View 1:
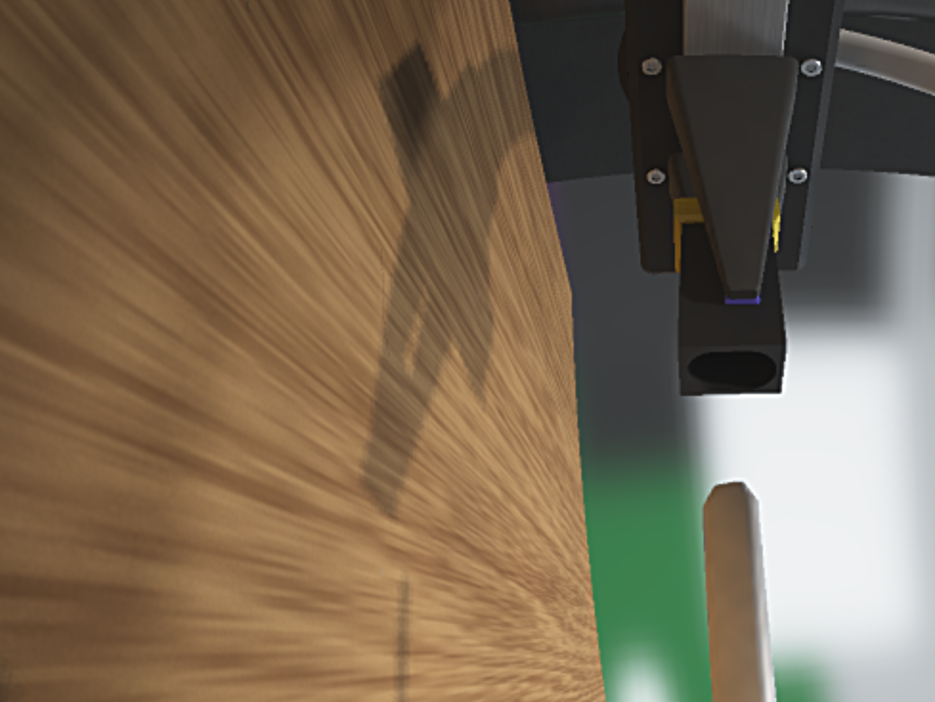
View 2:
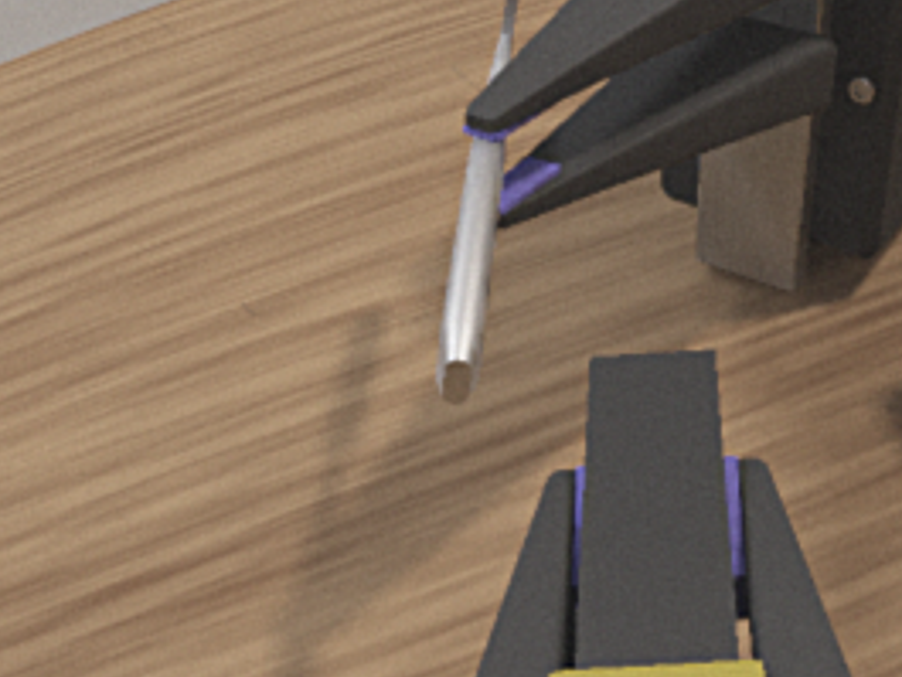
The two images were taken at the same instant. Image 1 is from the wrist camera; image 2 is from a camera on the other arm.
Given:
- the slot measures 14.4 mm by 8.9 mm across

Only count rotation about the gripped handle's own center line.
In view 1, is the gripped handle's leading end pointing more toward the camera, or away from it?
Away
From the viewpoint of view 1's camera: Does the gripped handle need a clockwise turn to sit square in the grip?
Yes
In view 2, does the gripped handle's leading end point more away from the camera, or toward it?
Toward
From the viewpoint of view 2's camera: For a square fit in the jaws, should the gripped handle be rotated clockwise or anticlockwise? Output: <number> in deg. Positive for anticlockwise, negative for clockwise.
10
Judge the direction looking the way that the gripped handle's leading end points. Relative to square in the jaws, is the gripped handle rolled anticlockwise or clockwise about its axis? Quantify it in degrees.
Anticlockwise, 10°
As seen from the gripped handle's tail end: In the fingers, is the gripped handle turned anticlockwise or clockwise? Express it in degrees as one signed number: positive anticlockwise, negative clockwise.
10
